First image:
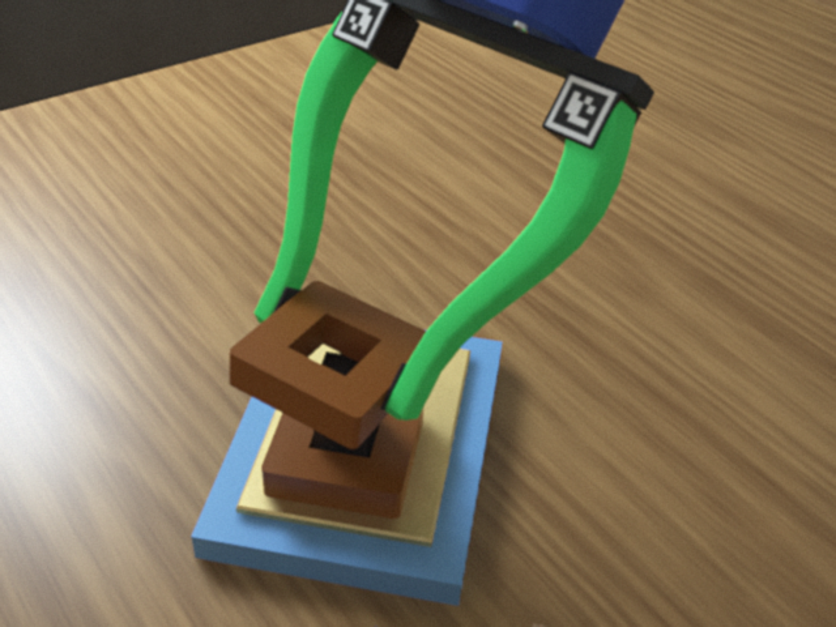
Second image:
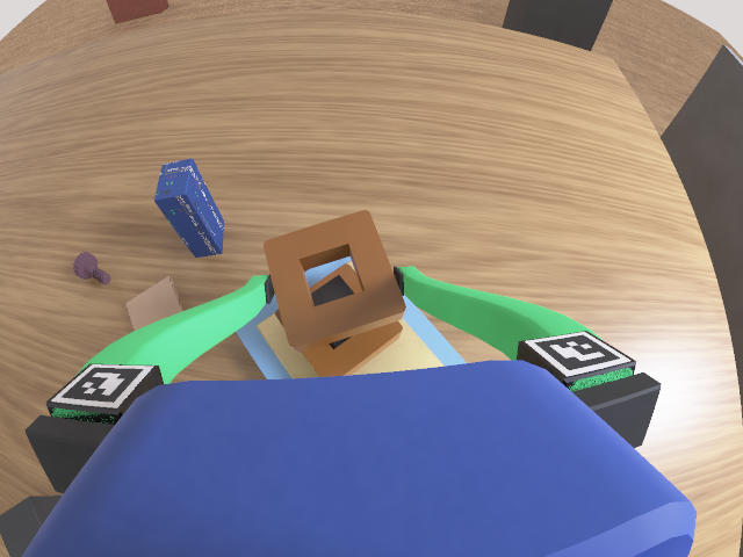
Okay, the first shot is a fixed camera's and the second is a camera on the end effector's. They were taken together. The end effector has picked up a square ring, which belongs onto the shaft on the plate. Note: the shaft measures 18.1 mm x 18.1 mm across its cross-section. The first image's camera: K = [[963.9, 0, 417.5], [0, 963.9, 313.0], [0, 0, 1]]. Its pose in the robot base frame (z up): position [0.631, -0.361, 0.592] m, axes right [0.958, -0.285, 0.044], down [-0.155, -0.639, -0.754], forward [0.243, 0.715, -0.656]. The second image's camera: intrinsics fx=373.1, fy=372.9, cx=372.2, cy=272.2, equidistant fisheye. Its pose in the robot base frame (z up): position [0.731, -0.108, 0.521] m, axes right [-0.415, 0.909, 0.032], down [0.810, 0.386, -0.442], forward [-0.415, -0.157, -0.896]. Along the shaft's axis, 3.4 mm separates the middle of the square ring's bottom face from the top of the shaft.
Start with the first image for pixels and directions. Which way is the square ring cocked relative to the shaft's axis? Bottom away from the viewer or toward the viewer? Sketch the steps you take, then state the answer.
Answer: Bottom at (331, 375)
10 mm back along its center line: (334, 351)
If it were straight, that would be at (331, 352)
The difference has a component of 0.8 px away from the viewer
At about 2.2 px/mm, that's 0.8 / 2.2 = 0.4 mm
Its rear end leans asin(0.4 / 10) = 2° that way, so its bottom points toward the viewer
Answer: Toward

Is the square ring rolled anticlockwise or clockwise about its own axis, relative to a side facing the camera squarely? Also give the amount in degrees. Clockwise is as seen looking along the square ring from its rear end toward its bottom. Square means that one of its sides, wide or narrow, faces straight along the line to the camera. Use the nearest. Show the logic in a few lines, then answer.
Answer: Across its bottom, its midline runs from (271, 344) to (395, 406)
Square to the camera, that would run from (257, 367) to (405, 382)
So it's rolled about 29° clockwise
Answer: Clockwise, 29°

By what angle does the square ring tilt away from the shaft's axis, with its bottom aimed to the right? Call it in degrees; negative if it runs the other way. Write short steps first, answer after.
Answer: Bottom at (331, 375)
10 mm back along its center line: (334, 351)
If it were straight, that would be at (331, 352)
The difference has a component of 3.1 px to the right
At about 3.22 px/mm, that's 3.1 / 3.22 = 1.0 mm
Its rear end leans asin(1.0 / 10) = 6° that way, so its bottom points to the left
Answer: -6

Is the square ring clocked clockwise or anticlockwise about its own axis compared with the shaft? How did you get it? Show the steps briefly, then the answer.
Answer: Across its bottom, its midline runs from (271, 344) to (395, 406)
Matched to the shaft, that would run from (260, 359) to (404, 391)
So it's rolled about 20° clockwise
Answer: Clockwise

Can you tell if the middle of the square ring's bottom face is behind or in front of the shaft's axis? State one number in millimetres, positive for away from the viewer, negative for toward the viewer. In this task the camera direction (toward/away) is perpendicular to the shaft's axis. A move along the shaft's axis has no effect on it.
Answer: -3.7

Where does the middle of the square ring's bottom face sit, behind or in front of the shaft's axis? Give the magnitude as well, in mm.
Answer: In front, 3.7 mm

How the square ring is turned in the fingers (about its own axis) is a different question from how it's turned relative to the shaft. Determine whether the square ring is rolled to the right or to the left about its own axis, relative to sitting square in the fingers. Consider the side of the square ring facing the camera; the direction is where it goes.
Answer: Right
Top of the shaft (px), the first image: (346, 374)
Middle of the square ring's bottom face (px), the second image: (334, 285)
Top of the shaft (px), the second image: (334, 300)
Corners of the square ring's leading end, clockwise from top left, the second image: (269, 254), (368, 223), (404, 318), (296, 353)
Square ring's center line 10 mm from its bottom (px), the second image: (331, 277)
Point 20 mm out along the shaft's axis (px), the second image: (331, 281)
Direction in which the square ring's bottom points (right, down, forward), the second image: [0.00, 0.35, 0.94]
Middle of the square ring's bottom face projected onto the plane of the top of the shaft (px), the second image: (334, 288)
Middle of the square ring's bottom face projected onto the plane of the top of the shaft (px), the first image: (332, 382)
